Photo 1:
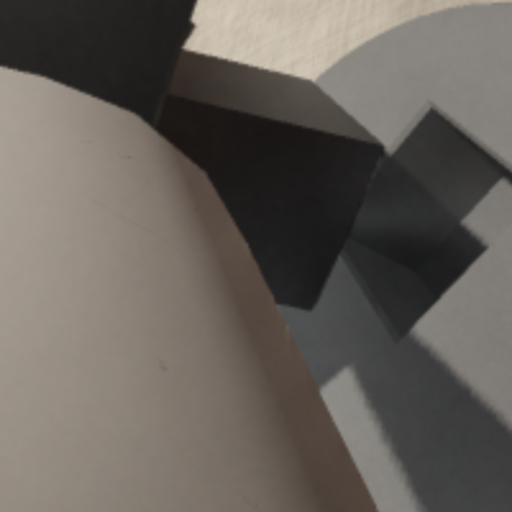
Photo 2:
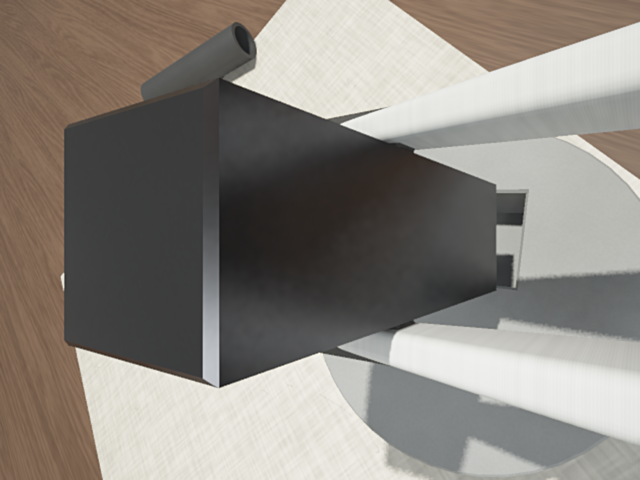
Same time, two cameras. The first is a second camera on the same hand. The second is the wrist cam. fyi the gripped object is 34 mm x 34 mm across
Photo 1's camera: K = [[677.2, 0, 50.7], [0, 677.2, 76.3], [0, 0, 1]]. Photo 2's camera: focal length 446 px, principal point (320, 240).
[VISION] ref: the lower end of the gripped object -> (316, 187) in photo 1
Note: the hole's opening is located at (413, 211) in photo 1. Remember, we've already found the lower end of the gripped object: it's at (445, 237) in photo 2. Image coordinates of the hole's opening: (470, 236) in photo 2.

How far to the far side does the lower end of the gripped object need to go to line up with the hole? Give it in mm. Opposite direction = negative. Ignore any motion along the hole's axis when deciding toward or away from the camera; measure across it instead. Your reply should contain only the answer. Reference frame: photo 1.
-4.1

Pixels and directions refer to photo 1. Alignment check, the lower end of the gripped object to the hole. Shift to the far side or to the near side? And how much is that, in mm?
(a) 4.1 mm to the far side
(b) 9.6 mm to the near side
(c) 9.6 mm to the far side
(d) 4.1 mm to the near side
d

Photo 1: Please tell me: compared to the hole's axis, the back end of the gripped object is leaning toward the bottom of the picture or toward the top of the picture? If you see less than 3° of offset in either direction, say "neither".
down

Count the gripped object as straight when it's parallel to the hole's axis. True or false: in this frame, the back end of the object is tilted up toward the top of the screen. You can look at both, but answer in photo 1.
False

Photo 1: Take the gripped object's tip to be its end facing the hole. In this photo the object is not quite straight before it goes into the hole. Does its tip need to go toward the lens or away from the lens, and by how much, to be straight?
Away from the lens, 4.3°

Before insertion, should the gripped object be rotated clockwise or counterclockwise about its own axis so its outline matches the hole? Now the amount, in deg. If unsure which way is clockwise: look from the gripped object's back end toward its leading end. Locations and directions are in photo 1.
3.1° clockwise

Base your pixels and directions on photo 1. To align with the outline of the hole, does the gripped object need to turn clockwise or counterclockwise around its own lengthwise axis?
clockwise

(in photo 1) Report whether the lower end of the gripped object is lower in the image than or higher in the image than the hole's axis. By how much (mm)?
4.7 mm lower

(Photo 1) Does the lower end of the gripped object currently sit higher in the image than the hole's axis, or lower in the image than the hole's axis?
lower
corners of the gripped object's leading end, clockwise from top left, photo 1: (316, 88), (385, 150), (317, 303), (265, 215)
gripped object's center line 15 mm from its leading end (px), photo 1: (245, 171)
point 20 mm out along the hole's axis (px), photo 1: (331, 168)
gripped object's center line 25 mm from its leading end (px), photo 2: (416, 237)
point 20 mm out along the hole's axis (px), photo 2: (453, 220)
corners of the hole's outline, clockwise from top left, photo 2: (432, 192), (525, 191), (514, 287), (419, 276)
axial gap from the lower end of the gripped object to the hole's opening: 18.1 mm
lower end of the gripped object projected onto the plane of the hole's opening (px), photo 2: (461, 250)
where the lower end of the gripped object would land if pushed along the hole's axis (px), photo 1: (389, 225)
